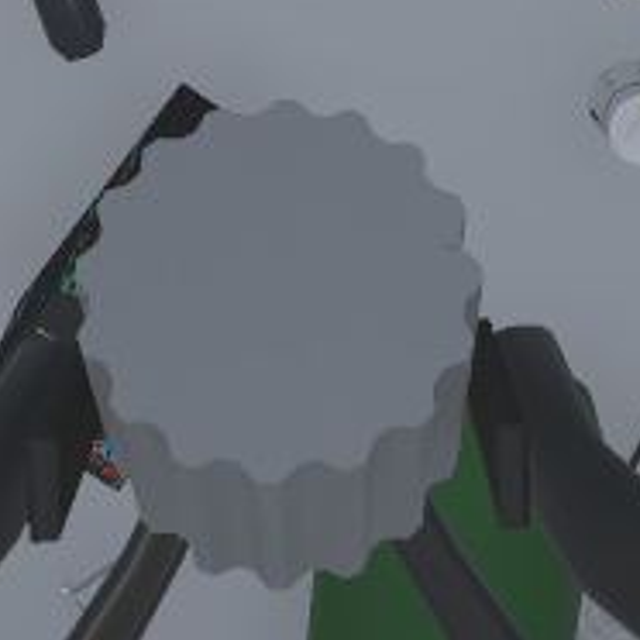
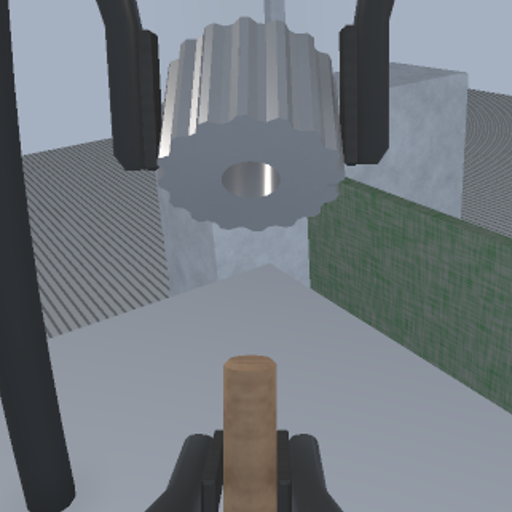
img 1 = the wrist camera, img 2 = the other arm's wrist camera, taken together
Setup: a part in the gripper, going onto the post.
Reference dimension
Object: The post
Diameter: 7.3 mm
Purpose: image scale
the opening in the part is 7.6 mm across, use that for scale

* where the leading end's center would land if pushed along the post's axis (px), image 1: [287, 338]
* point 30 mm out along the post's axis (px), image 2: [250, 140]
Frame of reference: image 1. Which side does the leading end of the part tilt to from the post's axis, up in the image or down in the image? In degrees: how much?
34 degrees down
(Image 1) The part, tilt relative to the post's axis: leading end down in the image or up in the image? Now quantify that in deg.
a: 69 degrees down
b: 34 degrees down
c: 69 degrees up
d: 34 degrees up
b
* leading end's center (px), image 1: [286, 395]
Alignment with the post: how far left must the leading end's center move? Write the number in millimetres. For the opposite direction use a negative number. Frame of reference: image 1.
0
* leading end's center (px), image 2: [250, 180]
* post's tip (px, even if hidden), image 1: [282, 263]
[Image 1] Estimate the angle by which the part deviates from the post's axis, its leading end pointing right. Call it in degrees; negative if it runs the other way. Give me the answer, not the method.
2
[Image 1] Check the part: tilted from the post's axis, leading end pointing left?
no
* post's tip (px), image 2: [250, 359]
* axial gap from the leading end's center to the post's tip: 24 mm
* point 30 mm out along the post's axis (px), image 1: [279, 314]
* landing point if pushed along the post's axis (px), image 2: [250, 369]
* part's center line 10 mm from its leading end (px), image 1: [281, 327]
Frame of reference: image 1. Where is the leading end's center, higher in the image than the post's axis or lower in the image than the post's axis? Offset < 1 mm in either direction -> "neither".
lower
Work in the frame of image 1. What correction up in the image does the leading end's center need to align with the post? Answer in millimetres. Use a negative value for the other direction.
6
